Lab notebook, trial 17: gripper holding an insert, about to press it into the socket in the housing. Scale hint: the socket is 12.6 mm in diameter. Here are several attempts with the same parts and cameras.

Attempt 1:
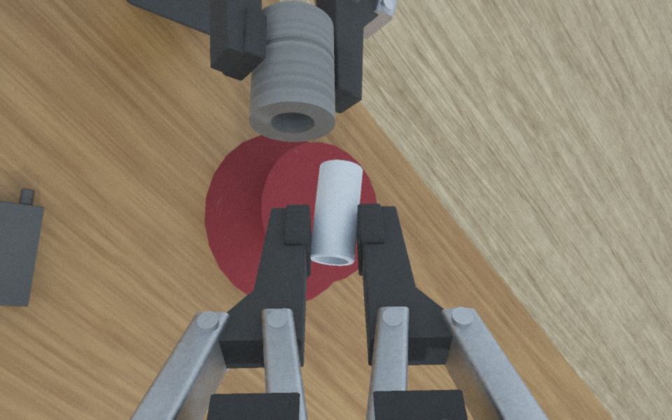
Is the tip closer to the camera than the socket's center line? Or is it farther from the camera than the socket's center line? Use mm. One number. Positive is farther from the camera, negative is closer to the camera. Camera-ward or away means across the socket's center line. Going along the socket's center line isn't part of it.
6.1

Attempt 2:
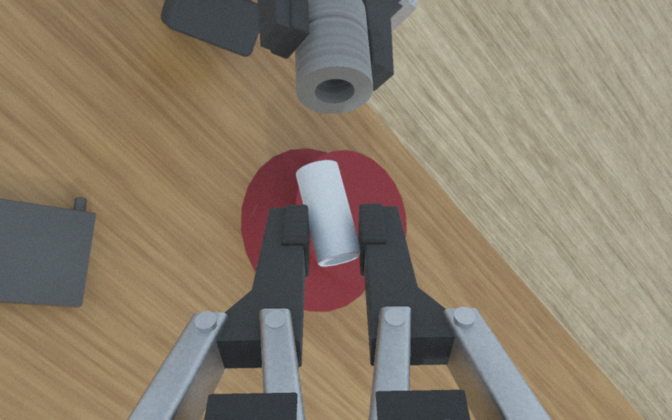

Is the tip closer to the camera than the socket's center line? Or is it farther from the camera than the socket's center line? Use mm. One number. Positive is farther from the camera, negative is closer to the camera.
-2.7

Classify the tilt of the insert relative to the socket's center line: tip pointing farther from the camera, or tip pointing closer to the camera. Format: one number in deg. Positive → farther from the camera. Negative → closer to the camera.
-8

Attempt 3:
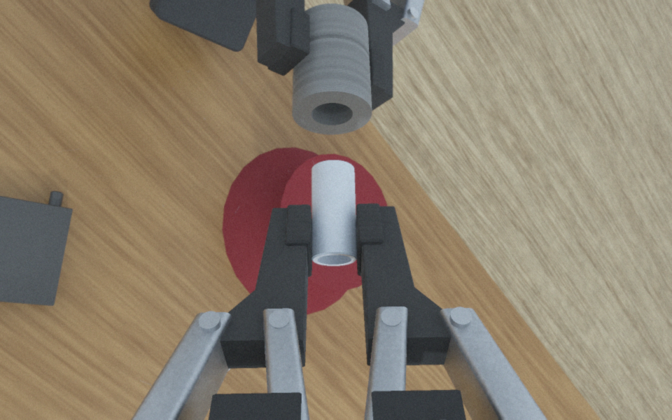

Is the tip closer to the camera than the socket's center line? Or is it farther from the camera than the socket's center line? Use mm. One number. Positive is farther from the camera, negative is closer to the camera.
0.0

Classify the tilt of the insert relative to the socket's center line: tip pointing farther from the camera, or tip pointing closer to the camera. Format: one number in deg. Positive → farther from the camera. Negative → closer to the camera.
0

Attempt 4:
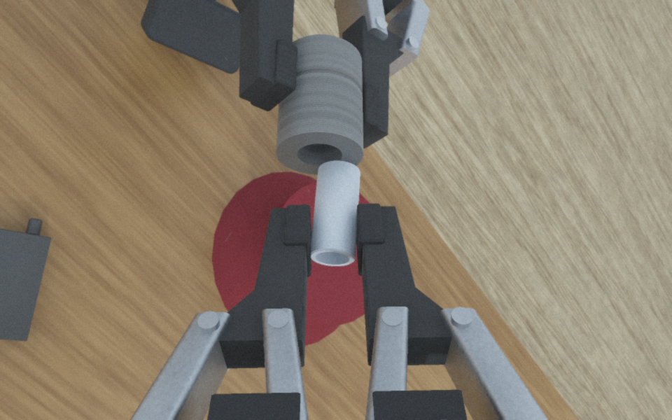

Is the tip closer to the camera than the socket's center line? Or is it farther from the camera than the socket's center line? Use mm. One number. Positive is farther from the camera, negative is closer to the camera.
8.7

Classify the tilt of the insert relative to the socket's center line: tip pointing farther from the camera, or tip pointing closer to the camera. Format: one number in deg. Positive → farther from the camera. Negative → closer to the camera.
4

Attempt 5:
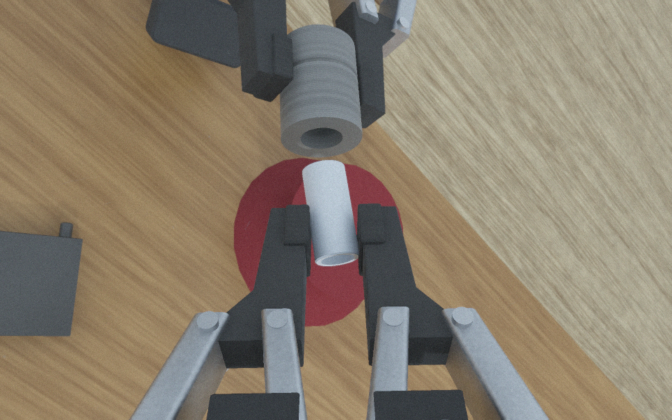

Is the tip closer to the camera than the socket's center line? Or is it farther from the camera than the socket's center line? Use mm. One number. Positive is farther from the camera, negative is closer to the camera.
0.0

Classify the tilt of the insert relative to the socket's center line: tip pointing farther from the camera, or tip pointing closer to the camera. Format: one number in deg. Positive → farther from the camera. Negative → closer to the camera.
-1

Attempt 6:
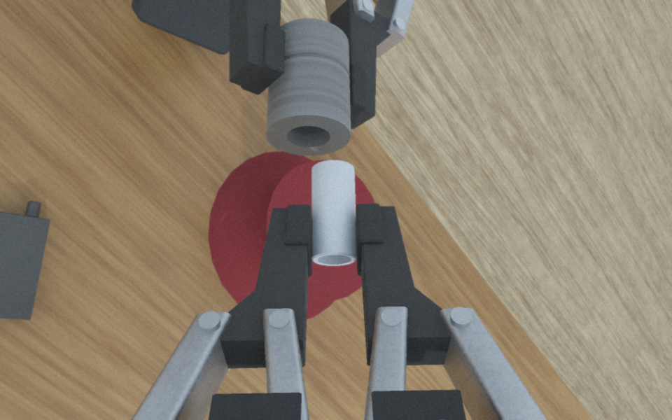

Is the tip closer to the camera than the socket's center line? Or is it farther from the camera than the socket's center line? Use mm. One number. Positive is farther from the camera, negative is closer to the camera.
4.4

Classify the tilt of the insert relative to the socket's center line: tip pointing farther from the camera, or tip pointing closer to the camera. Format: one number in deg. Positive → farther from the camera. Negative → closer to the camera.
1

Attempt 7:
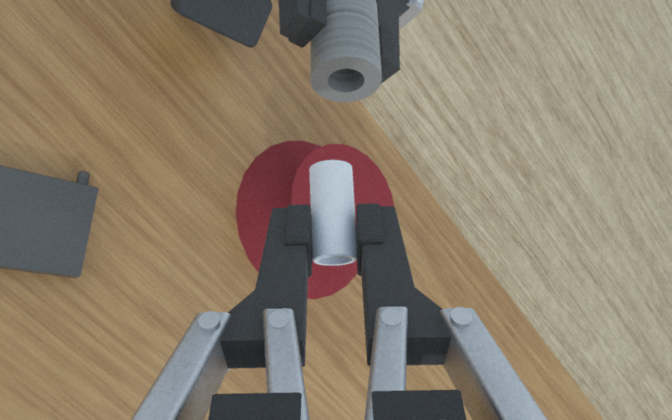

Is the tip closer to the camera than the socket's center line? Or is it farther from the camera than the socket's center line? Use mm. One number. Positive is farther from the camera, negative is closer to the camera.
-10.8

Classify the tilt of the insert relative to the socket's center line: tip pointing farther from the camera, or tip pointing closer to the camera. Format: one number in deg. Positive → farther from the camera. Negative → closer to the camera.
-5

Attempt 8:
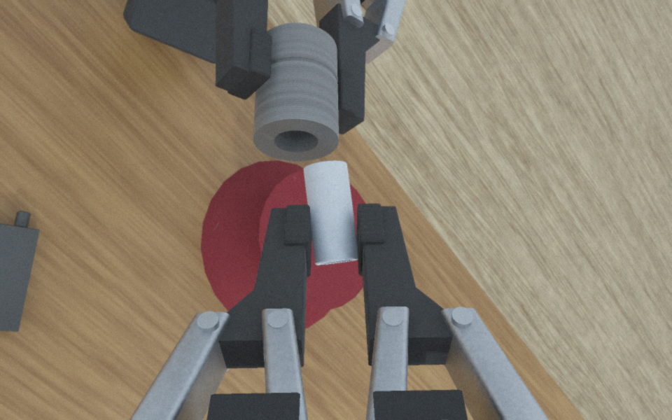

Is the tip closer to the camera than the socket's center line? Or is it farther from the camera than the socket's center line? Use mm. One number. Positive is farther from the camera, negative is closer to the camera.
2.0

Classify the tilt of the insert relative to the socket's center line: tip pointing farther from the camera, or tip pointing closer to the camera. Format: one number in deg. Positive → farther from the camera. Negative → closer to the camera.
-13
